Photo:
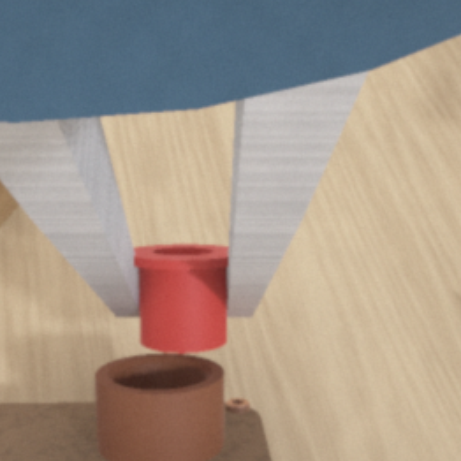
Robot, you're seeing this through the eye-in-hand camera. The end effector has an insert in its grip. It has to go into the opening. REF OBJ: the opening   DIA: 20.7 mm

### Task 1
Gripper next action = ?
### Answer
Move the insert 5.5 mm to the left and 7.3 mm toward the viewer. Then slide it straight in.
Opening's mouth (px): [160, 371]
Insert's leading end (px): [183, 340]
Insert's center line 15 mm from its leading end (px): [183, 276]
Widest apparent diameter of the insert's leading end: 87 px
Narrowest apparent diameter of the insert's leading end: 24 px
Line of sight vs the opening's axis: 72°
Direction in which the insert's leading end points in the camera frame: [0.00, 0.98, 0.20]
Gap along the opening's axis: 5.0 mm
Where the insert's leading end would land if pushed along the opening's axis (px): [183, 361]
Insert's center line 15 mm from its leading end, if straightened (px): [183, 276]
